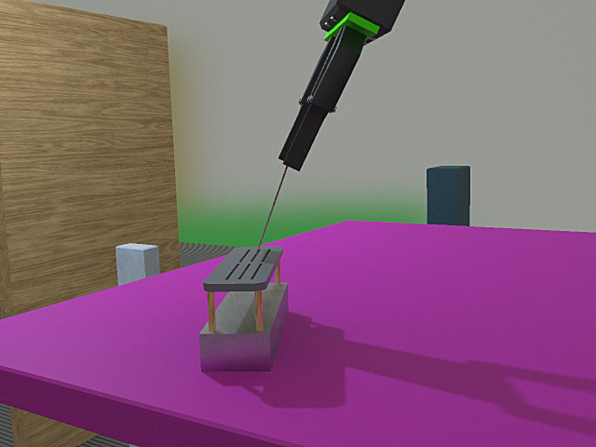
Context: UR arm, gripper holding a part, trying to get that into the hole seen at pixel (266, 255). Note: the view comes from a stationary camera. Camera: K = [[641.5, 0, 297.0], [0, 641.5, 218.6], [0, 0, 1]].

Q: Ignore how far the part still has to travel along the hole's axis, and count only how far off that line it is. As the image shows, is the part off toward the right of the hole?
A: No
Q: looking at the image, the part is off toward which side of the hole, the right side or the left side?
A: the left side
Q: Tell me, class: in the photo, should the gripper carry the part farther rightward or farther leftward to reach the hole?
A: It should carry it farther rightward.
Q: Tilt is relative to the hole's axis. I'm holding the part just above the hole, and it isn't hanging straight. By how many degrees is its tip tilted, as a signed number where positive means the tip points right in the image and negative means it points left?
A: -21°
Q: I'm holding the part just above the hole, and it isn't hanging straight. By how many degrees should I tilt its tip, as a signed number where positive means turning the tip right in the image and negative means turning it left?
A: 21°
